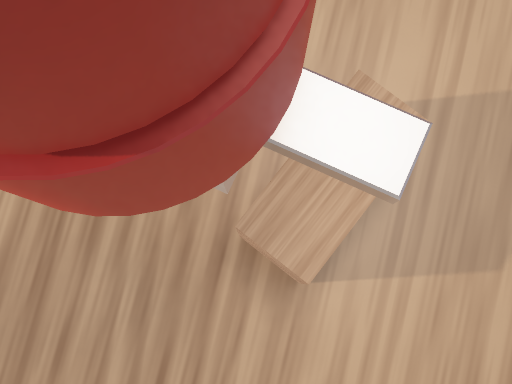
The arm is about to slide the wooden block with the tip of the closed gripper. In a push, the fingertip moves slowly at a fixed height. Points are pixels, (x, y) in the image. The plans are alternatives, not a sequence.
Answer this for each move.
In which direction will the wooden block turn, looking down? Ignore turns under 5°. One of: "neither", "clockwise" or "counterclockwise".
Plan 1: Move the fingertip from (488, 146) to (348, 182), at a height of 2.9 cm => counterclockwise
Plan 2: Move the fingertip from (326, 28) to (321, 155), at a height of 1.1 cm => clockwise
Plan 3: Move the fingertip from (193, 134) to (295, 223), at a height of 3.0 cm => counterclockwise
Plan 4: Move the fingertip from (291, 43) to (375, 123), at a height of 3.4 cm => clockwise
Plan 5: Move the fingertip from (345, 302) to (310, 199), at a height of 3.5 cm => clockwise
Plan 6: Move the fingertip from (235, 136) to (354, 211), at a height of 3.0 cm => counterclockwise
